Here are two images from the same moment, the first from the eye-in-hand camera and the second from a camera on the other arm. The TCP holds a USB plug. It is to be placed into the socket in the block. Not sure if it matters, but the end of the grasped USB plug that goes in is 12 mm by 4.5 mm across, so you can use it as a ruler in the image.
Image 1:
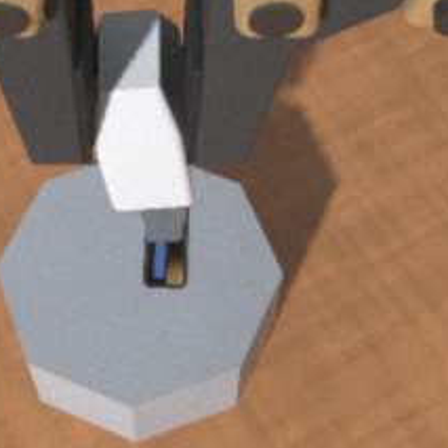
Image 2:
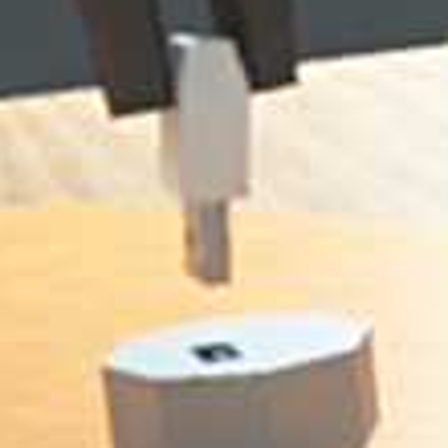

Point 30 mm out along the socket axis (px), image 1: (161, 125)
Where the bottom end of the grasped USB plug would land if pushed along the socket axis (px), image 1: (166, 240)
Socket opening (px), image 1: (166, 244)
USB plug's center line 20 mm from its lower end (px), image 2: (203, 136)
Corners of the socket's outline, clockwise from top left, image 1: (150, 206), (185, 206), (182, 284), (147, 284)
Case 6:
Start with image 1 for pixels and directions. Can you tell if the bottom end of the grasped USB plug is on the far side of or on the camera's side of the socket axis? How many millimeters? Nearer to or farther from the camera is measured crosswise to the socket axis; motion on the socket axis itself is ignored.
0.8 mm to the far side
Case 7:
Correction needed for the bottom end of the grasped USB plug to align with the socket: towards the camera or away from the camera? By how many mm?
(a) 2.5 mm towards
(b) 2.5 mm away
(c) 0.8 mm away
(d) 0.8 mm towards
d
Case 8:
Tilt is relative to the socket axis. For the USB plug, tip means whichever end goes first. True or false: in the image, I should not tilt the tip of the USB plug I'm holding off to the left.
False
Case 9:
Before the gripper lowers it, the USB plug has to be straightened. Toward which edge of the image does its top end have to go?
Right
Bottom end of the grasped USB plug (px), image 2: (207, 279)
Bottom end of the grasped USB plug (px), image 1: (164, 202)
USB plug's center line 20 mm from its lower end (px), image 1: (144, 117)
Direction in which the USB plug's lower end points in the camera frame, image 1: [0.14, 0.44, 0.89]
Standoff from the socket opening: 10.7 mm
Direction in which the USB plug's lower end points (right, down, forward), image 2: [0.00, 0.95, 0.31]
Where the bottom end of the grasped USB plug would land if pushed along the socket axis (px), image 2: (217, 353)
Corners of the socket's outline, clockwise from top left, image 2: (191, 347), (225, 342), (241, 358), (206, 363)
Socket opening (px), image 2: (215, 352)
